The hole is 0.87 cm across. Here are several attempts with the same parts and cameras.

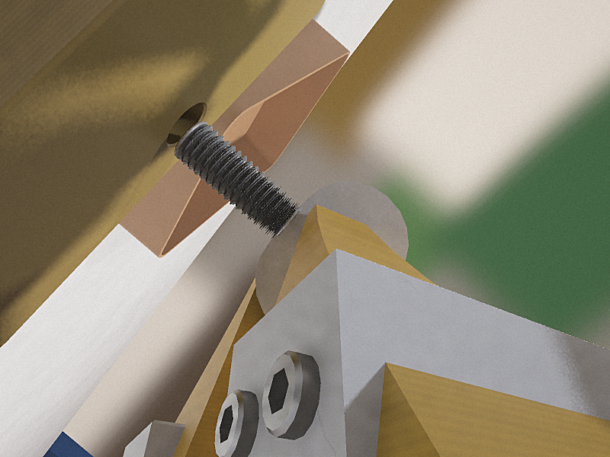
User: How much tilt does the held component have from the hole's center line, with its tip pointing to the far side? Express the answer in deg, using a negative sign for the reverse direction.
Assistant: 0
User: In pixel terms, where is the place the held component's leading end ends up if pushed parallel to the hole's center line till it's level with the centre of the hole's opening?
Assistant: (181, 130)
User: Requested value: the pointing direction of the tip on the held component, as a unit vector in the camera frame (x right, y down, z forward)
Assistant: [-0.76, -0.65, -0.03]
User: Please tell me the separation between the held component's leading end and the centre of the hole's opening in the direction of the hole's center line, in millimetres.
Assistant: 1.9 mm

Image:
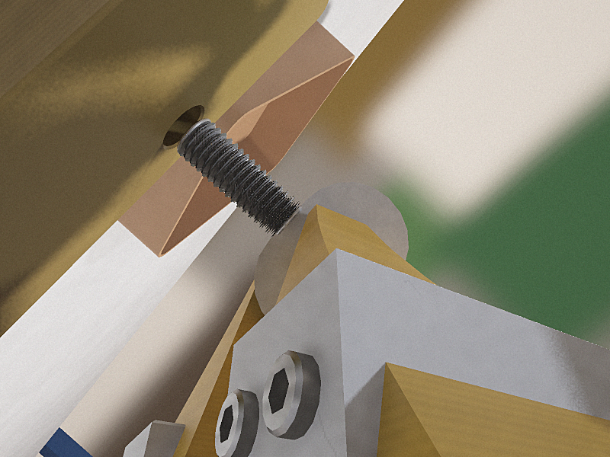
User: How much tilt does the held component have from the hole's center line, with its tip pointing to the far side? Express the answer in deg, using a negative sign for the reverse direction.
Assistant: 0
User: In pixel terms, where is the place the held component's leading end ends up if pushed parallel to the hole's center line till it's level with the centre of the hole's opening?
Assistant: (184, 127)
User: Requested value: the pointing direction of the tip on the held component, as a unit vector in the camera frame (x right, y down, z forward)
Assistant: [-0.74, -0.67, -0.02]
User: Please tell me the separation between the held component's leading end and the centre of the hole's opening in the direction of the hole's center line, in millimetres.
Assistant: 1.9 mm

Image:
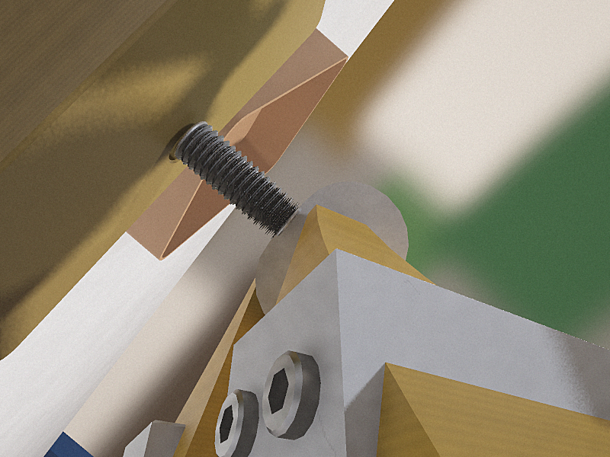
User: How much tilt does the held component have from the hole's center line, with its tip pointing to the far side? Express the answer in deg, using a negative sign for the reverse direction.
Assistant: 0
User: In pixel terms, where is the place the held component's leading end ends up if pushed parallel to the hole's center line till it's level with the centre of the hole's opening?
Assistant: (184, 133)
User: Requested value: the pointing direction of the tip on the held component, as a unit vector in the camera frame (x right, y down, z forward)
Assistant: [-0.76, -0.65, -0.03]
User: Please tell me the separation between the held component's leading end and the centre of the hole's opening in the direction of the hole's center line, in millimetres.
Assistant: 1.1 mm

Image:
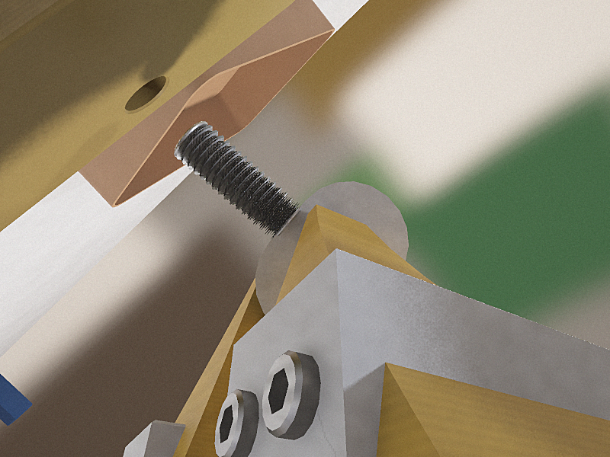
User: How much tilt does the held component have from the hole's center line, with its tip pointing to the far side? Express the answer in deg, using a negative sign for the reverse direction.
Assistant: 7
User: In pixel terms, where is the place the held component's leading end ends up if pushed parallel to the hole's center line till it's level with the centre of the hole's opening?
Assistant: (144, 86)
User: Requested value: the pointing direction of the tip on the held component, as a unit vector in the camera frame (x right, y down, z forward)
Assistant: [-0.76, -0.65, -0.03]
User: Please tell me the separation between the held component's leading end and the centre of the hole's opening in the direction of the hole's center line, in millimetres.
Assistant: 10.7 mm

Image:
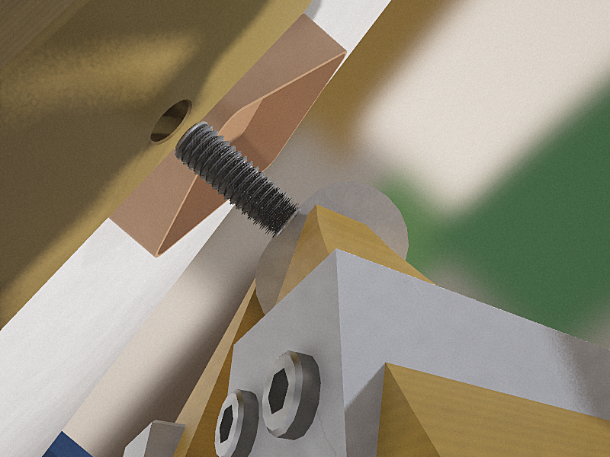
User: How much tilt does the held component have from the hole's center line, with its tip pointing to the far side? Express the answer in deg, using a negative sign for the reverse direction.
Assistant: 0
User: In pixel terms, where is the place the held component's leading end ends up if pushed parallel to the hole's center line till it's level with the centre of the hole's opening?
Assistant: (171, 122)
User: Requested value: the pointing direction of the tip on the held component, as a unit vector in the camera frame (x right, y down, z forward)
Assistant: [-0.76, -0.65, -0.03]
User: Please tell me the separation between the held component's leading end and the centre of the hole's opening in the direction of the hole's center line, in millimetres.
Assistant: 3.9 mm

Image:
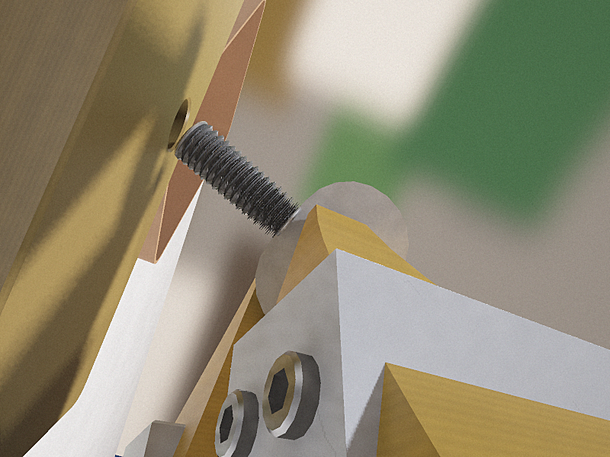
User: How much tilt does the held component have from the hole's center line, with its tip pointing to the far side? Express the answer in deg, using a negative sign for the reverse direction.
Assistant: 9
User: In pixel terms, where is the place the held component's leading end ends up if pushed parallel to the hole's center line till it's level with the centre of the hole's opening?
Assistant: (176, 133)
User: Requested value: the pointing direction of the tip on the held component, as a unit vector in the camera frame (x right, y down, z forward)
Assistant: [-0.76, -0.65, -0.03]
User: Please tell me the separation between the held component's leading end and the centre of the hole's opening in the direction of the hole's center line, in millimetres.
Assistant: 2.3 mm

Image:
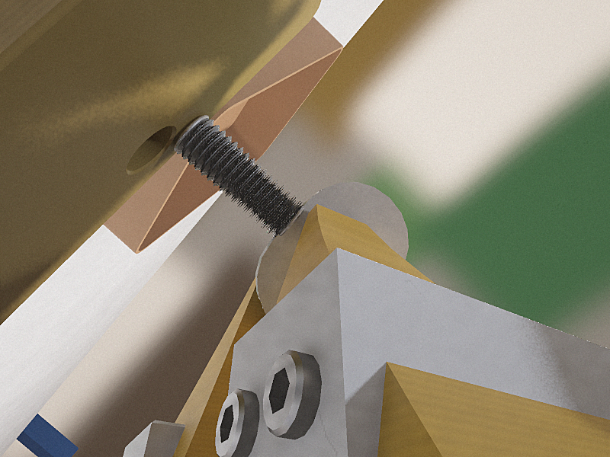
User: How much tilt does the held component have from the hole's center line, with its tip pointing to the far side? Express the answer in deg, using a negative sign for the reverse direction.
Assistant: -2
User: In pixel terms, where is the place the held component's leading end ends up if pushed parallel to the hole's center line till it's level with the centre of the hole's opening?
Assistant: (188, 131)
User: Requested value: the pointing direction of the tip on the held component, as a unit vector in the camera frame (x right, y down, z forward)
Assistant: [-0.74, -0.67, -0.11]
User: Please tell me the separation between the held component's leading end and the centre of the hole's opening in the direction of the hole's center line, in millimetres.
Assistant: 0.3 mm

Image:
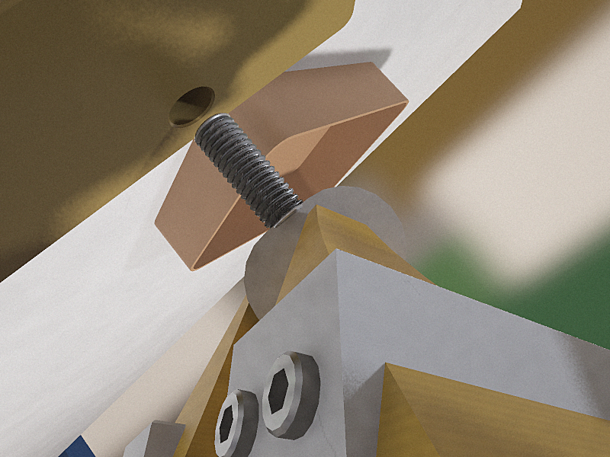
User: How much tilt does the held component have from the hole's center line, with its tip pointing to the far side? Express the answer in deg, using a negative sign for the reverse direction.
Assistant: 0
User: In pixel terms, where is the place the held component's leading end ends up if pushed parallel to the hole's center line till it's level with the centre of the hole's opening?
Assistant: (198, 111)
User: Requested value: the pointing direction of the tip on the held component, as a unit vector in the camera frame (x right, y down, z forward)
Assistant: [-0.64, -0.76, 0.14]
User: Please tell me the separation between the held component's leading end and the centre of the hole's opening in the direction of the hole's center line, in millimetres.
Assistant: 4.0 mm
